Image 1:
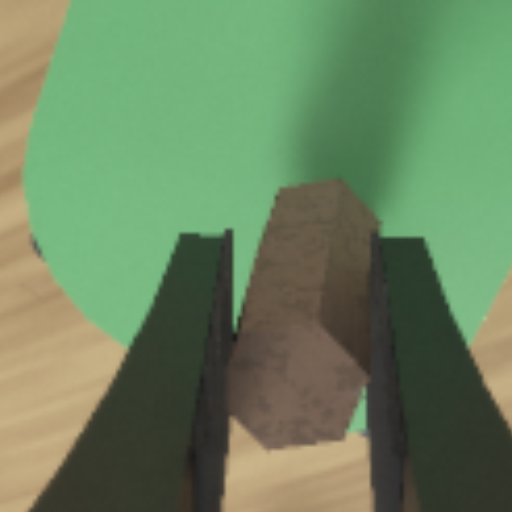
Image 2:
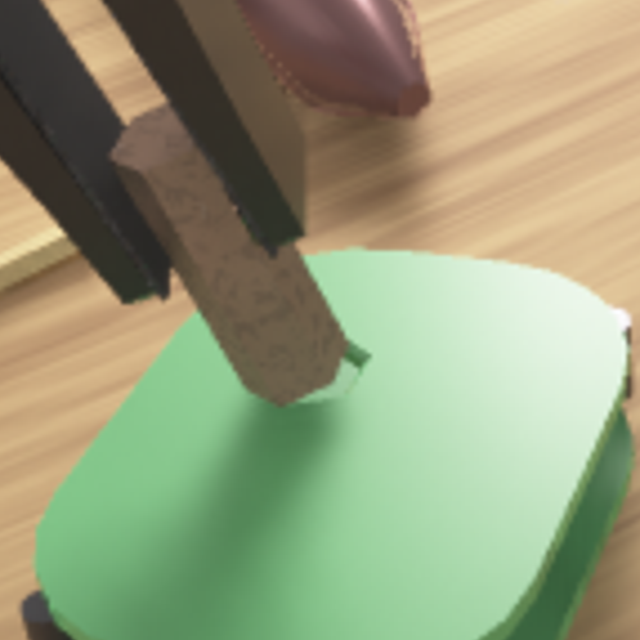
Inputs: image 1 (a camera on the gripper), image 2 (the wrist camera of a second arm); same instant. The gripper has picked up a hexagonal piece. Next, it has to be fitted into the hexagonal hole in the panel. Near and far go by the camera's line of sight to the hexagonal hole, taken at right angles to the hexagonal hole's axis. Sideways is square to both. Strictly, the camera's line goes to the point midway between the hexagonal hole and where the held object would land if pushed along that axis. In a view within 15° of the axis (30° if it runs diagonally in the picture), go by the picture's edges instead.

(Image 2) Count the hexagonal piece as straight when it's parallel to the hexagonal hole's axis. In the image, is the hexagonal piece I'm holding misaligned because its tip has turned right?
Yes

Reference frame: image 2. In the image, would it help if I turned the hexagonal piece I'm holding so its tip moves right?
No

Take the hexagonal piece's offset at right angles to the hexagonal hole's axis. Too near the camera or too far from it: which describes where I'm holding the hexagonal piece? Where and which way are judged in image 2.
Too near the camera.

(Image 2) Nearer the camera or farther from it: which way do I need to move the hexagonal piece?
Farther from it.

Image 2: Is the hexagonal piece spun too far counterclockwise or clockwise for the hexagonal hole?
Counterclockwise

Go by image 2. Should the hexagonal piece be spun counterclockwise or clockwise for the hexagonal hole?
Clockwise

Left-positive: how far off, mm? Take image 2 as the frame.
1.0 mm

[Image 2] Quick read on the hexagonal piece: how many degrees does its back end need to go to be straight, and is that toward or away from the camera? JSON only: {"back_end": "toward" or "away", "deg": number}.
{"back_end": "away", "deg": 2}

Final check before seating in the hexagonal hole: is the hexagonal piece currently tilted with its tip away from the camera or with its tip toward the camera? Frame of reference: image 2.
It is tilted with its tip 2° away from the camera.
